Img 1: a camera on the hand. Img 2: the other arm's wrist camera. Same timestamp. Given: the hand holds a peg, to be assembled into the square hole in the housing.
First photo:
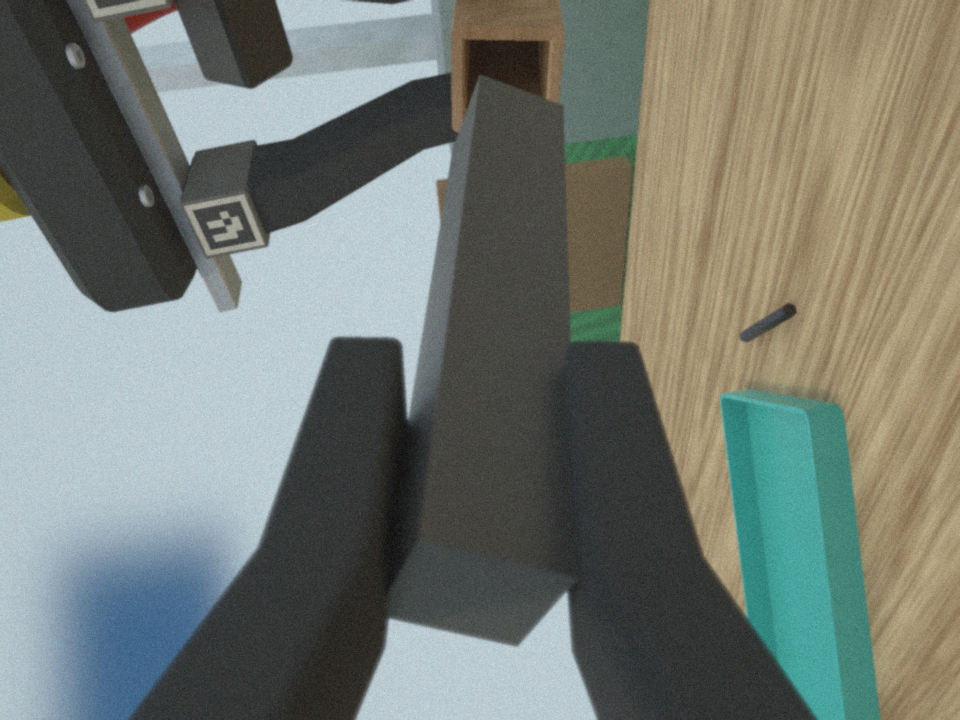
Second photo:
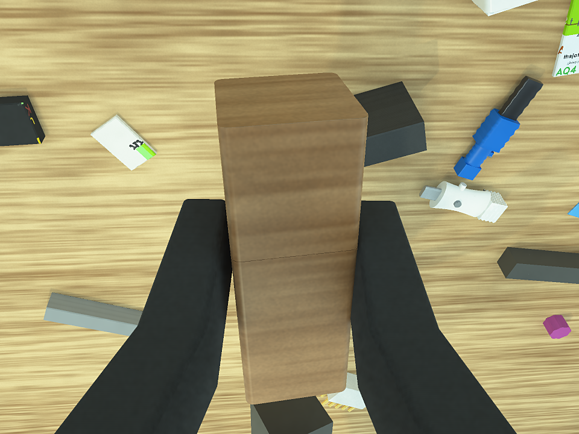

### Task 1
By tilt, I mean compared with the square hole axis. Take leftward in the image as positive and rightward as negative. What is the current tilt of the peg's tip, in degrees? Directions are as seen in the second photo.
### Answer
-2°
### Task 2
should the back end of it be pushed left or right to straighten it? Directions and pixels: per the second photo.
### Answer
right
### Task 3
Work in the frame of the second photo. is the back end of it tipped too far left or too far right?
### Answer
left
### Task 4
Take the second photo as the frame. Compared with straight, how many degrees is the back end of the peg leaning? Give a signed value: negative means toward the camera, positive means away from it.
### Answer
-3°
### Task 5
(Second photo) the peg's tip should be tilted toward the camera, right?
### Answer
yes
